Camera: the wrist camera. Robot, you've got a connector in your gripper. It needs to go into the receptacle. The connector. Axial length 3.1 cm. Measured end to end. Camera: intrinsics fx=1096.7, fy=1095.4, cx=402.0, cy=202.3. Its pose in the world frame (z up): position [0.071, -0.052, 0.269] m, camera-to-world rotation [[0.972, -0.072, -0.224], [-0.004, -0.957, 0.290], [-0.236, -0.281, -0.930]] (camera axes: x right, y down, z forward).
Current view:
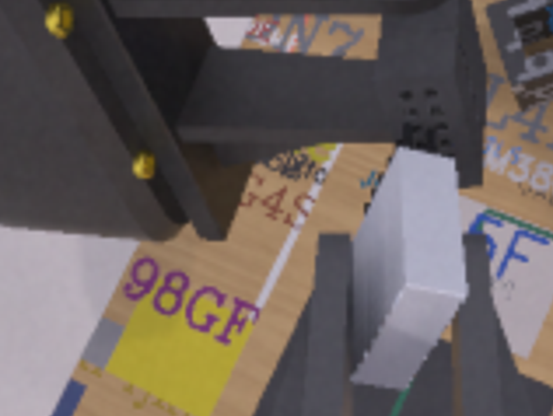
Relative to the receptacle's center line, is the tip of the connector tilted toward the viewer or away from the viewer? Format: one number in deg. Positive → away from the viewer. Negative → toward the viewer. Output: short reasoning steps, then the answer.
If it were straight, the connector would be seen about 52° from end-on
It's seen about 46° from end-on
Its rear end leans 52 - 46 = 6° toward the viewer, so its tip points away from the viewer
So: 6

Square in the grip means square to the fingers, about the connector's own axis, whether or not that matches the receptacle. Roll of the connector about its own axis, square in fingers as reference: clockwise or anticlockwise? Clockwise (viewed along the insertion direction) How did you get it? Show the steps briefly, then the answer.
Across its tip, its midline runs from (383, 165) to (412, 172)
Square in the fingers, that would run from (382, 169) to (413, 168)
So it's rolled about 20° clockwise
So: clockwise

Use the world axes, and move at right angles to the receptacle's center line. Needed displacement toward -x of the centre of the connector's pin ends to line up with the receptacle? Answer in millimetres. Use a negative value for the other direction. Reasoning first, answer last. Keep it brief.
Move to the right ≈ 4.3 mm, along [0.96, -0.09, -0.25]
Move away from the viewer ≈ -6.3 mm, along [-0.27, -0.33, -0.90]
x: 4.3 × 0.96 + -6.3 × -0.27 = 5.8 mm
So: -5.8

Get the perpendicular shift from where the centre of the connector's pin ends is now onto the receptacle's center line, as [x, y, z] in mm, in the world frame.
[5.8, 1.7, 4.6]

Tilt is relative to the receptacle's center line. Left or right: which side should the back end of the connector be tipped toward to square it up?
Left

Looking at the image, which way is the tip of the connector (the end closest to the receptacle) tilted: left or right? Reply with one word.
left

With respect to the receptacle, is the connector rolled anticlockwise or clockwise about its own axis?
clockwise

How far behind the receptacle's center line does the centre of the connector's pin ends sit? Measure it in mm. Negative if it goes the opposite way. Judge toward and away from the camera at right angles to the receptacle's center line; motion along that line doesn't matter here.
6.3

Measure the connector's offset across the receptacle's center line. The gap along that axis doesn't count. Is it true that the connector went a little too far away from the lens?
Yes

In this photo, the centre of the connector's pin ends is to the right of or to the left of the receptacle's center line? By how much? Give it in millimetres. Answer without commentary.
left, 4.3 mm

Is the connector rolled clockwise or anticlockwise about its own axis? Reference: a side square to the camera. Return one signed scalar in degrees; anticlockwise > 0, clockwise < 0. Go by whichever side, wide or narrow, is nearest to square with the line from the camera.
-21
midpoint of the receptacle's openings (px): (431, 136)
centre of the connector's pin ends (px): (397, 169)
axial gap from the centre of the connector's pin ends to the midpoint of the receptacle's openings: 1.5 mm
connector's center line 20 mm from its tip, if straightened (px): (386, 285)
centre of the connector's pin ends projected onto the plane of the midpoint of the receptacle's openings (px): (398, 161)
